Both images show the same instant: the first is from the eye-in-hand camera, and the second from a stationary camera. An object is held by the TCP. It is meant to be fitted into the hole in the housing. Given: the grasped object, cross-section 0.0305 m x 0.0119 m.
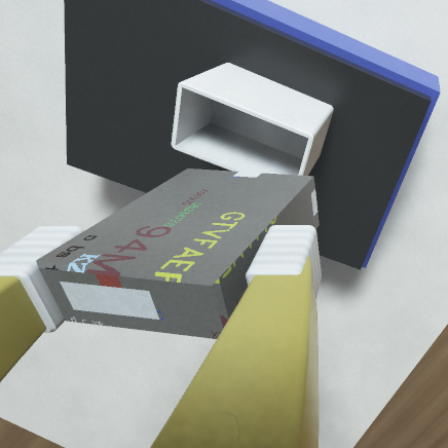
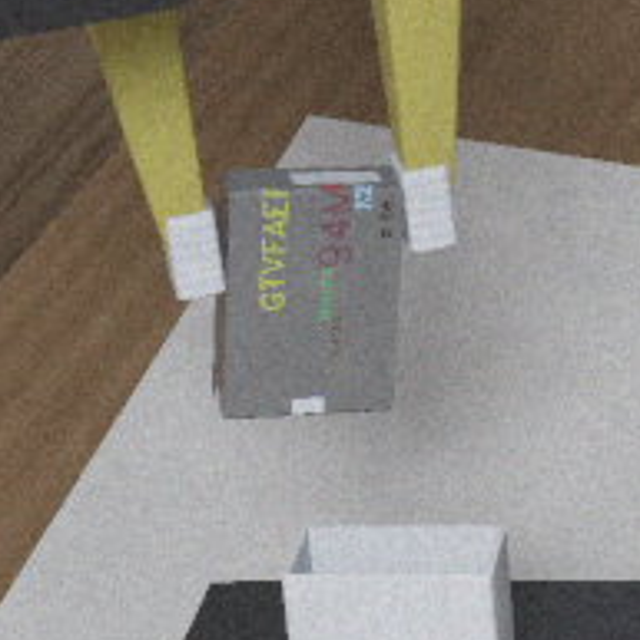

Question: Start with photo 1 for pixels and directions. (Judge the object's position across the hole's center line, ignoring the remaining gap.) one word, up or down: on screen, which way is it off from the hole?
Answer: down

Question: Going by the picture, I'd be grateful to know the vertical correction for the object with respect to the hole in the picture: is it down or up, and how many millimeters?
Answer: Up, 3 mm

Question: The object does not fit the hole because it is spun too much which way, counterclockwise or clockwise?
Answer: counterclockwise

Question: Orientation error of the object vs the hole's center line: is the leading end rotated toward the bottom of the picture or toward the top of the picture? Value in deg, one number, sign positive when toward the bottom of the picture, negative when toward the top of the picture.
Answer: 0.2

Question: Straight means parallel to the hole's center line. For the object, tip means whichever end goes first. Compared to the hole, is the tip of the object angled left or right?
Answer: Right.

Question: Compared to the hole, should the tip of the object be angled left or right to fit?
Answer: Left.

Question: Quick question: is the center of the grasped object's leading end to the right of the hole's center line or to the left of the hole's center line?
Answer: right

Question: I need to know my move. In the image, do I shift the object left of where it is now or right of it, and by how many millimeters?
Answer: Left of it, 14 mm
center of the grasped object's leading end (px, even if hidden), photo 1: (255, 195)
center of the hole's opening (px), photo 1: (241, 142)
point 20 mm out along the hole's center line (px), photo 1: (214, 165)
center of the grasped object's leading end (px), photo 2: (302, 403)
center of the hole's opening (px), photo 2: (395, 550)
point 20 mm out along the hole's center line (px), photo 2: (386, 454)
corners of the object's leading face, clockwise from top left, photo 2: (217, 395), (376, 387), (387, 410), (226, 419)
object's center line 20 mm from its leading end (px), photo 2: (306, 301)
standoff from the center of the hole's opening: 32 mm
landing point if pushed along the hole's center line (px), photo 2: (318, 556)
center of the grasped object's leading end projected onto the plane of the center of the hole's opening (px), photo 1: (289, 152)
